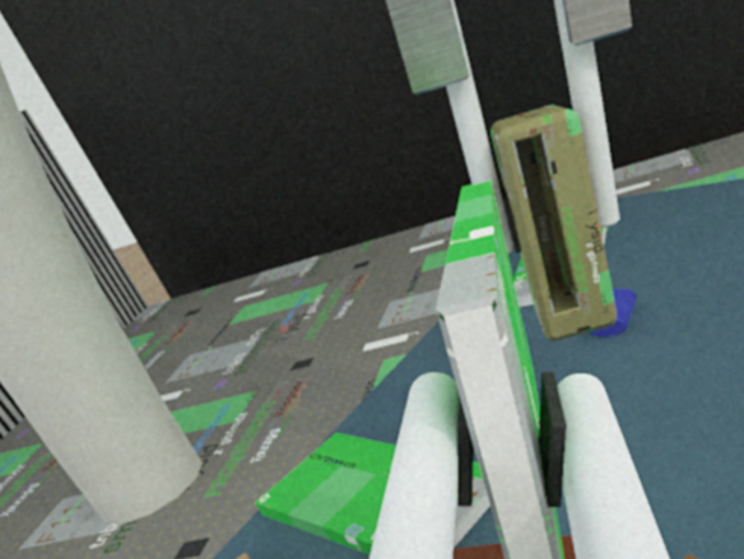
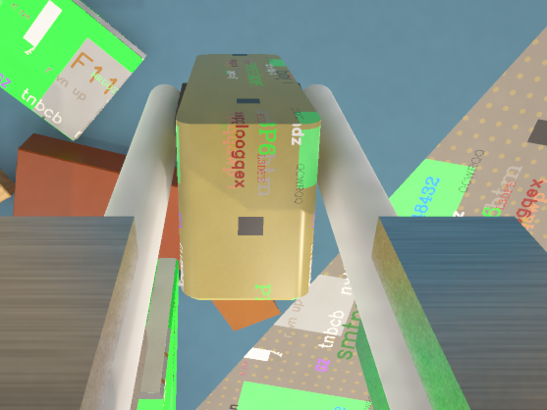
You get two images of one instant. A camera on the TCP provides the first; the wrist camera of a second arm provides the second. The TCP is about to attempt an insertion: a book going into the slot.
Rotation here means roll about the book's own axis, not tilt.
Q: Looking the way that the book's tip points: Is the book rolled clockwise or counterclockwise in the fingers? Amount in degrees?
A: 14° counterclockwise

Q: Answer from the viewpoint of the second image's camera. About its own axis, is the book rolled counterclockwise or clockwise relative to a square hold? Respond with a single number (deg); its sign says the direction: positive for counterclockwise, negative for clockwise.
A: -14

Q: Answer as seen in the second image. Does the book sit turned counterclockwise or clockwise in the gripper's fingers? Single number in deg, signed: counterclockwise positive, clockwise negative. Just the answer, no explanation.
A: -14

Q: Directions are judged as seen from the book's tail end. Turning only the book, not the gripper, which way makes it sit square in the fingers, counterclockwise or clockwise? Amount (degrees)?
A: 14° clockwise

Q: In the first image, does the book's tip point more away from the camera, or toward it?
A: Away
